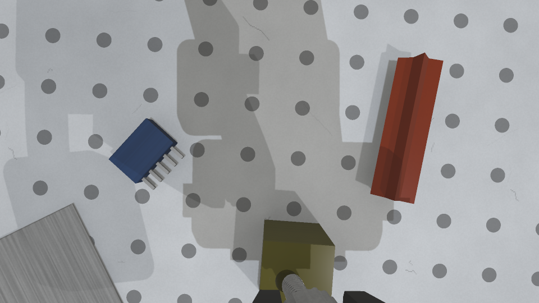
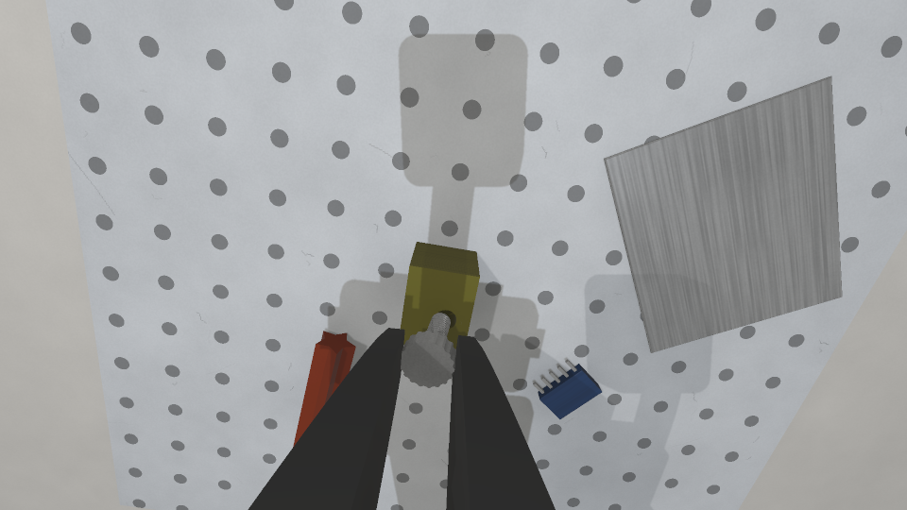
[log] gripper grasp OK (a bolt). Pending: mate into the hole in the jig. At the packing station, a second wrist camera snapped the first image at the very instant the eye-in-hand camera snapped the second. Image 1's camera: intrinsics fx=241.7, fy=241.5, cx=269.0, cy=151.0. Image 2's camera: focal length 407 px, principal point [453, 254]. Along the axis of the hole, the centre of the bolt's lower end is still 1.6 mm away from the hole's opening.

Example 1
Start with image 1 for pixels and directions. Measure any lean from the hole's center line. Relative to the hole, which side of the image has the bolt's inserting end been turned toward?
Left
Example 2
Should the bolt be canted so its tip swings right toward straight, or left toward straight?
Right
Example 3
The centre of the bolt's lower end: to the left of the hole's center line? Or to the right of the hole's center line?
Right
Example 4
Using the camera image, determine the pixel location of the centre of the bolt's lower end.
[291, 284]
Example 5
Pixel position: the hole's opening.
[286, 281]
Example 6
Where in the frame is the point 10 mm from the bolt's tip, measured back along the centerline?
[298, 298]
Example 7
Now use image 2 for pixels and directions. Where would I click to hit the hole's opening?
[445, 319]
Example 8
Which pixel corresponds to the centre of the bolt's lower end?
[441, 320]
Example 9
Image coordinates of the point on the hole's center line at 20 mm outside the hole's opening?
[443, 347]
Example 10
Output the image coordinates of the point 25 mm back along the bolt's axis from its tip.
[428, 359]
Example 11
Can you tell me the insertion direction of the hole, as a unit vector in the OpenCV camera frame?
[0.01, -0.35, 0.94]
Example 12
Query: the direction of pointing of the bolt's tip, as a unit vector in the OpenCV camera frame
[0.15, -0.38, 0.91]
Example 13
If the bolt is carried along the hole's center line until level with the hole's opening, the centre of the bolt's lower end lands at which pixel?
[441, 318]
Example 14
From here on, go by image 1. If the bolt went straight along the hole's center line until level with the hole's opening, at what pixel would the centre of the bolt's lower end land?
[291, 281]
